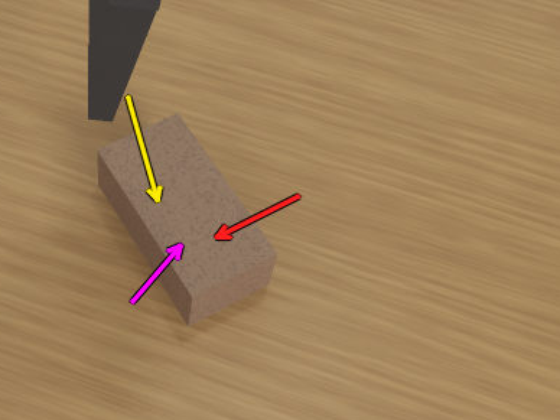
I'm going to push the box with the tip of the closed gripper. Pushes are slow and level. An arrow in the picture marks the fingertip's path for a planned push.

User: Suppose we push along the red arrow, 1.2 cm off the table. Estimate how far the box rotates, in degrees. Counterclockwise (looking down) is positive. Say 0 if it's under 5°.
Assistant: -20
